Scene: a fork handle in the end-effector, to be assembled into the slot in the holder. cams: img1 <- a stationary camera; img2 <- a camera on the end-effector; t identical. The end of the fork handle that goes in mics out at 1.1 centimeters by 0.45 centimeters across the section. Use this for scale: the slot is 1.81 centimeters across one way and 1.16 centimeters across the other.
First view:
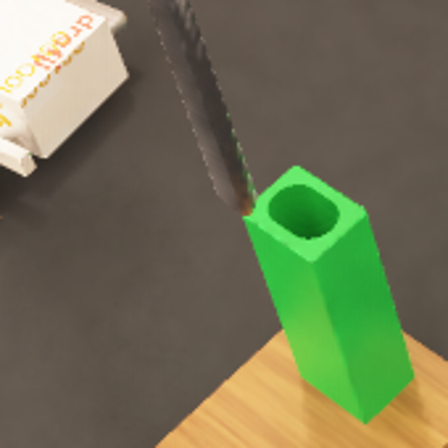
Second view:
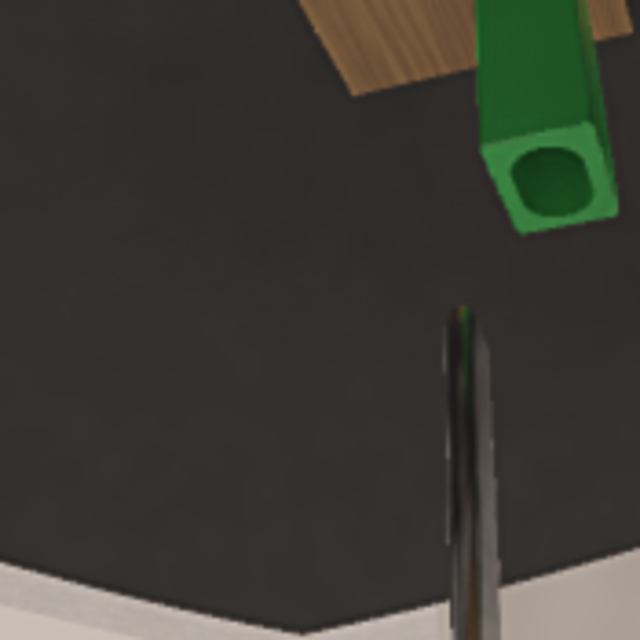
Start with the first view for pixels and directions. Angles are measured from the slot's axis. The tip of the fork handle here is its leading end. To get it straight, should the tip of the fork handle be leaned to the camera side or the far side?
Lean it 3° to the far side.
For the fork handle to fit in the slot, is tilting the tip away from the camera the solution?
Yes
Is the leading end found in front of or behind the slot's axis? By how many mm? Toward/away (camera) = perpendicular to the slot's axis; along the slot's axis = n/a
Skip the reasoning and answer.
in front, 10 mm
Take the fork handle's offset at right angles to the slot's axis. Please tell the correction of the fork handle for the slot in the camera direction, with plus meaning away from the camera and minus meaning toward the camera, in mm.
+10 mm
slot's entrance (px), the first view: [303, 211]
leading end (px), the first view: [241, 207]
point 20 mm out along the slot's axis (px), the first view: [283, 150]
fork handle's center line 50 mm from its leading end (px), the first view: [178, 30]
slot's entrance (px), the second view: [553, 183]
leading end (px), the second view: [466, 317]
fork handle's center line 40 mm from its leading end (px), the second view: [474, 575]
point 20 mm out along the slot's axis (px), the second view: [563, 294]
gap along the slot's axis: 19 mm
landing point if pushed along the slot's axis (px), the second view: [463, 215]
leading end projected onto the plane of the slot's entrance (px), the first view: [262, 265]
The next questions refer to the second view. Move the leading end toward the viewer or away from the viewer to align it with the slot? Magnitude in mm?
toward, 7 mm
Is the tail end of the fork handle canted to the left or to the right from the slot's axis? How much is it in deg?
right, 1°
